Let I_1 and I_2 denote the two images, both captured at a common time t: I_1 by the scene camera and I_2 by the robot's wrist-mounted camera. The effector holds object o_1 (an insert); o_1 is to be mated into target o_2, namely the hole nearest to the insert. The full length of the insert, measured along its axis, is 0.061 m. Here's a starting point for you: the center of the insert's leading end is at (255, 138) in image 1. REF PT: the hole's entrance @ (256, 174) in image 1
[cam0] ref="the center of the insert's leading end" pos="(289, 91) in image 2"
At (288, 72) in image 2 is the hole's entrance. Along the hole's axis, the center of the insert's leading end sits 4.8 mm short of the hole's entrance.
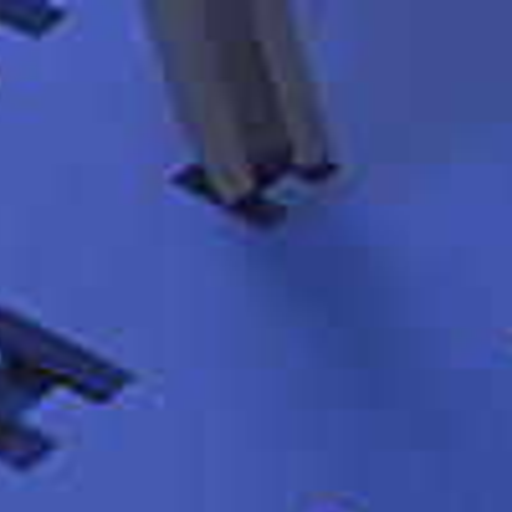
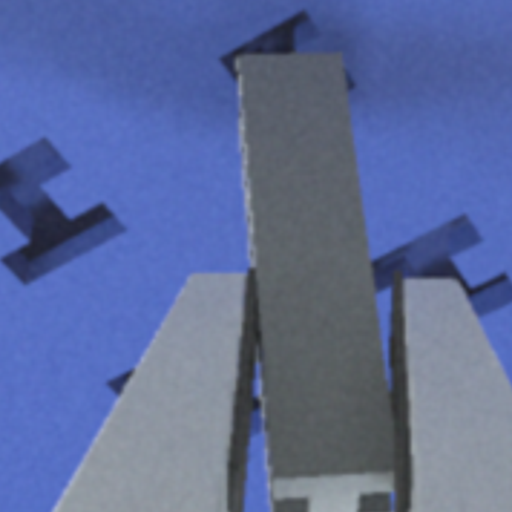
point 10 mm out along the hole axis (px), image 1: (255, 100)
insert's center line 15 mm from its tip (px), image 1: (226, 42)
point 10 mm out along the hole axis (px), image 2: (290, 113)
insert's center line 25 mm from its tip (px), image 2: (305, 242)
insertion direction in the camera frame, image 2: [-0.06, -0.68, 0.74]
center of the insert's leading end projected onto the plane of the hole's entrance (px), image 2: (288, 72)
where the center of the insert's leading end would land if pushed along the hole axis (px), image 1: (256, 174)
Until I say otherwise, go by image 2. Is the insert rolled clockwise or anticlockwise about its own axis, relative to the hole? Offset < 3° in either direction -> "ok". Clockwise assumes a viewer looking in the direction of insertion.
clockwise
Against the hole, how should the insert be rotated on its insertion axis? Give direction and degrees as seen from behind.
Anticlockwise 33°
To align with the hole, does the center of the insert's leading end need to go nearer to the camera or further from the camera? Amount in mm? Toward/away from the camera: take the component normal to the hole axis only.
0.0 mm
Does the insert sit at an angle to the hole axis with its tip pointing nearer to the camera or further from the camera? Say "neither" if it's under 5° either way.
nearer
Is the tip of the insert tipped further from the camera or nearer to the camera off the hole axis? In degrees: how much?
14° nearer
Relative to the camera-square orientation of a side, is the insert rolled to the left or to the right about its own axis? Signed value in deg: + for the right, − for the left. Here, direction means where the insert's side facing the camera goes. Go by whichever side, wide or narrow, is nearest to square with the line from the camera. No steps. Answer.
6
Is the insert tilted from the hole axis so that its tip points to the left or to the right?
left
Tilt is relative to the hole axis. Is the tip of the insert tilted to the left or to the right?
The tip is tilted to the left.
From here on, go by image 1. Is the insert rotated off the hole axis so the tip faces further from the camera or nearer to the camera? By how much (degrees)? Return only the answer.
8° further
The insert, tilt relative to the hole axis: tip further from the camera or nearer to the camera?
further
